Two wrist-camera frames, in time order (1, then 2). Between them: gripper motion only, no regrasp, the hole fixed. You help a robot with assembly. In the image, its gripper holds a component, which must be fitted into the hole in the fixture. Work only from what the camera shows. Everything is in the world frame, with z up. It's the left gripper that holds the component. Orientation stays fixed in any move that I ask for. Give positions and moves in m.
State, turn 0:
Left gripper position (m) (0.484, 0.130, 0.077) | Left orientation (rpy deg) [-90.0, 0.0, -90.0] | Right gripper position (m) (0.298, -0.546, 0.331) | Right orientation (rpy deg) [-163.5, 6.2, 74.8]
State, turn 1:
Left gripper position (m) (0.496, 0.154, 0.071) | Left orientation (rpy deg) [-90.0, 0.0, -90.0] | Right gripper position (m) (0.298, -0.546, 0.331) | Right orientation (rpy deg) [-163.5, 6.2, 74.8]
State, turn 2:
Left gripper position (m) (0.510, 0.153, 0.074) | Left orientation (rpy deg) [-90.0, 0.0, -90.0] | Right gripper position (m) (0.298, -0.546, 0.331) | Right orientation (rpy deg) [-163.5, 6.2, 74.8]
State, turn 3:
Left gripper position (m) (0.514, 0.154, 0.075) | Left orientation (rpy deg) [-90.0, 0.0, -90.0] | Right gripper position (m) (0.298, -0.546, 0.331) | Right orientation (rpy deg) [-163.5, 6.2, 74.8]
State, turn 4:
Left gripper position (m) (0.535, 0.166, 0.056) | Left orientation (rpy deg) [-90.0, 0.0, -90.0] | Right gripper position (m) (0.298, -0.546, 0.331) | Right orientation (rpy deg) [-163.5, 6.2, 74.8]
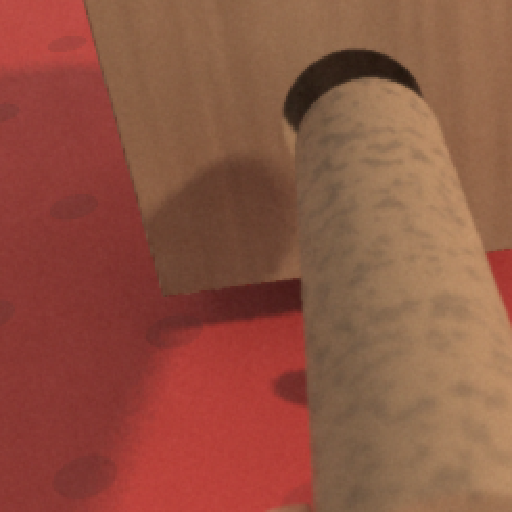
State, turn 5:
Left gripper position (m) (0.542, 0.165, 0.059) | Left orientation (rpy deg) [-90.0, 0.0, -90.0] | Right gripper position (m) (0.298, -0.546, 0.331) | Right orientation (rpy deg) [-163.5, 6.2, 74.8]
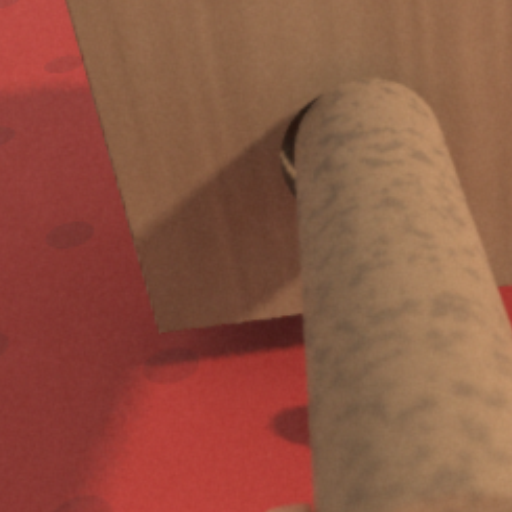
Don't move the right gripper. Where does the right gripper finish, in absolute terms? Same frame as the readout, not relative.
(0.298, -0.546, 0.331)
